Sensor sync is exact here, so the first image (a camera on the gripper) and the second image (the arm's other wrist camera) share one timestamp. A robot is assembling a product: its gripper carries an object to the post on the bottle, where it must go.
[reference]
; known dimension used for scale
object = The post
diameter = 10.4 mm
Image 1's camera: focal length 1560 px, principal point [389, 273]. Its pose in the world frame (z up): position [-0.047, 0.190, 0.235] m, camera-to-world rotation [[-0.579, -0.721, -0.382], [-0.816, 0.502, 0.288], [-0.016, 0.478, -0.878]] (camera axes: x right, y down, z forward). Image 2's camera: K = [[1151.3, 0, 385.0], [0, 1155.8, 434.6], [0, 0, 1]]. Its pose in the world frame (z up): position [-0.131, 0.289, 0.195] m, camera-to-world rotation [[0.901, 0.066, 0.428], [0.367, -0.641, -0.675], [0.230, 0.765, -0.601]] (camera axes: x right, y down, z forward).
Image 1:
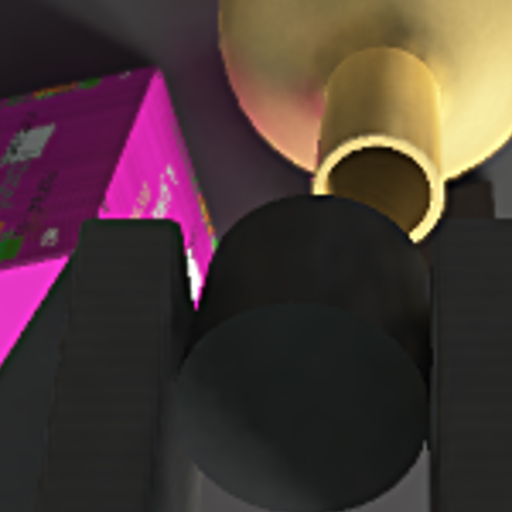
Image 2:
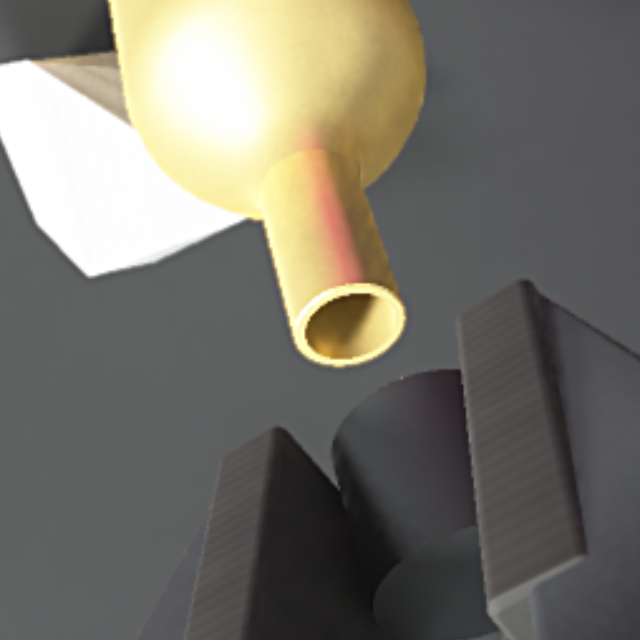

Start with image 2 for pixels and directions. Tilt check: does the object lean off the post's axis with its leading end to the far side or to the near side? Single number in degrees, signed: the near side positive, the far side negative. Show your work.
If it were straight, the object would be seen about 54° from end-on
It's seen about 53° from end-on
Its rear end leans 54 - 53 = 1° to the near side, so its leading end points to the far side
=> -1

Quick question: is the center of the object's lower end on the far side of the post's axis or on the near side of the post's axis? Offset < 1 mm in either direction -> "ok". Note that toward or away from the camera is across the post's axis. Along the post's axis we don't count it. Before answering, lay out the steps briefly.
Image 2: leading end at [425, 434], post at [350, 327]
Image 1: leading end at [319, 293], post at [377, 195]
Let g be the gap along the axis, d the offset away from image 2's camera, and s the offset to the right in image 2
s ≈ 3.4 mm
In image 2 it looks 10.1 mm out along the axis: 0.74 g + 0.68 d - 0.01 s = 10.1
In image 1 it looks 7.1 mm out along the axis: 0.43 g - 0.86 d - 0.28 s = 7.1
Solving: g = 15.3 mm, d = -1.7 mm
=> Near side

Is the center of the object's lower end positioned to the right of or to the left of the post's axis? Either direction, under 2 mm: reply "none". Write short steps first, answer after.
Leading end at [425, 434], post at [350, 327]
Gap along the axis ≈ 15.3 mm
Pushed straight on, it lands at [382, 304]
Its miss has a component of 37.4 px right
Scale that way ≈ 11.01 px/mm
Offset = 37.4 / 11.01 = 3.4 mm
=> Right
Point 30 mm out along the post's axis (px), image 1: [366, 405]
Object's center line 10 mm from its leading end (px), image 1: [307, 370]
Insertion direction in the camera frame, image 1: [0.02, -0.48, 0.88]
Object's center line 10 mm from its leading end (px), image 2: [458, 532]
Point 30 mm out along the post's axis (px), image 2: [434, 609]
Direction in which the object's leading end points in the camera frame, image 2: [-0.24, -0.75, 0.62]
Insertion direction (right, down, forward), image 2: [-0.23, -0.77, 0.60]
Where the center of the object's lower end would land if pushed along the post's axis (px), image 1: [329, 198]

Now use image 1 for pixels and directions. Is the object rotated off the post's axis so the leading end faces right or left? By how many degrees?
Right, 1°
